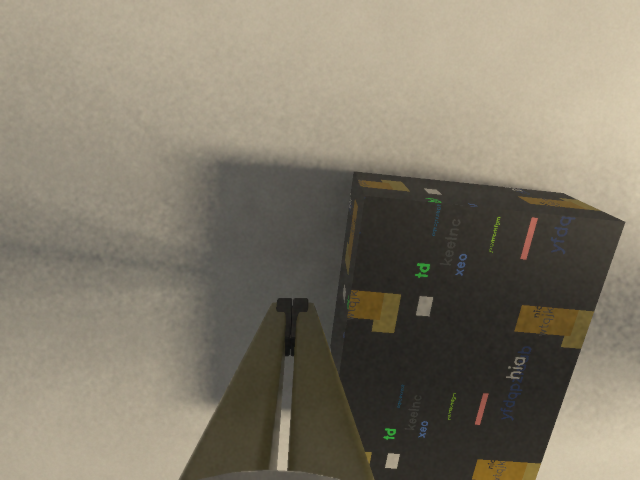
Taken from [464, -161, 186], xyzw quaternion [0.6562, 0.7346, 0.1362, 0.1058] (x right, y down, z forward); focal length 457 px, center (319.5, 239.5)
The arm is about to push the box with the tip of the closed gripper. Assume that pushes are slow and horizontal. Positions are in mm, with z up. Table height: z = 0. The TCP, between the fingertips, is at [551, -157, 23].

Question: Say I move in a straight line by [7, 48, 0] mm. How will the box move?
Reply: It slides along with almost no turn.

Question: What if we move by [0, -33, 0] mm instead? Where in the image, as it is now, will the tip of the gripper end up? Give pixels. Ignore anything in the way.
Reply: [210, 298]

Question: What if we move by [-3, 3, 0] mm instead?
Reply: [300, 299]
